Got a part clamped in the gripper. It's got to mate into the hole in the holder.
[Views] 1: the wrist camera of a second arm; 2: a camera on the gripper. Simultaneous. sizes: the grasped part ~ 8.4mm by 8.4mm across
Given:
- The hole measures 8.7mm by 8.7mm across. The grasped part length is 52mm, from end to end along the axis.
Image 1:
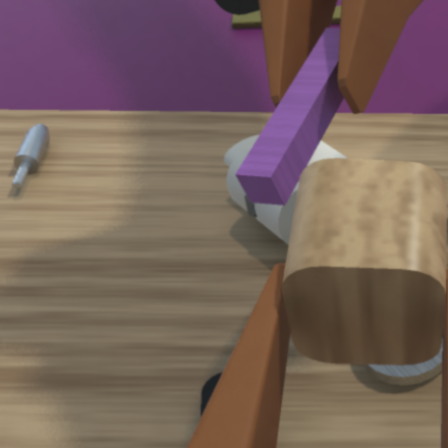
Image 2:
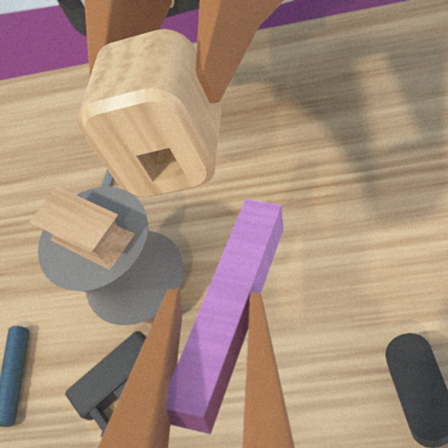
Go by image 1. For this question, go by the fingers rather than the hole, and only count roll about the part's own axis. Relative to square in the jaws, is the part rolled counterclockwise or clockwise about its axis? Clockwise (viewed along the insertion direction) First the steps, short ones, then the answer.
Across its tip, its midline runs from (243, 188) to (278, 191)
Square in the fingers, that would run from (244, 190) to (277, 189)
So it's rolled about 7° counterclockwise
Answer: Counterclockwise

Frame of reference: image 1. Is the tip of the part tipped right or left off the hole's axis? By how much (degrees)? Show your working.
Tip at (260, 190)
30 mm back along its center line: (313, 98)
If it were straight, that would be at (279, 95)
The difference has a component of 34.6 px right
At about 4.44 px/mm, that's 34.6 / 4.44 = 7.8 mm
Its back end leans asin(7.8 / 30) = 15° that way, so its tip points left
Answer: Left, 15 deg

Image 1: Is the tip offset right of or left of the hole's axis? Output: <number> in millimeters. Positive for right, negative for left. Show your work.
Tip at (260, 190), hole at (369, 223)
Gap along the axis ≈ 15.0 mm
Pushed straight in, it lands at (249, 246)
Its miss has a component of 116.2 px left
Scale that way ≈ 5.25 px/mm
Offset = 116.2 / 5.25 = 22.1 mm
Answer: -22.1

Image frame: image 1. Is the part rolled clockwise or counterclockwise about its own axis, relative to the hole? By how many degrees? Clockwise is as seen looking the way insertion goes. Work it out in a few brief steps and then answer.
Across its tip, its midline runs from (243, 188) to (278, 191)
Matched to the hole, that would run from (241, 185) to (279, 195)
So it's rolled about 14° clockwise
Answer: Clockwise, 14 deg

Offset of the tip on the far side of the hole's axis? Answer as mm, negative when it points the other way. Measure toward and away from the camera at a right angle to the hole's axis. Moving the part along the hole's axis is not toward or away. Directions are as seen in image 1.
12.5

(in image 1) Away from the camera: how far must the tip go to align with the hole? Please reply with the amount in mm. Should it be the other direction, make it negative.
-12.5
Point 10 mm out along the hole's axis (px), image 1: (373, 185)
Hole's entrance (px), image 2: (160, 165)
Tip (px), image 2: (264, 214)
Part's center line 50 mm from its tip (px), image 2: (189, 411)
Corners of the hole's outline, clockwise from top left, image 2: (135, 155), (169, 147), (185, 174), (152, 181)
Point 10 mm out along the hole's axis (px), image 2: (155, 194)
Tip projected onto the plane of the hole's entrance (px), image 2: (266, 169)
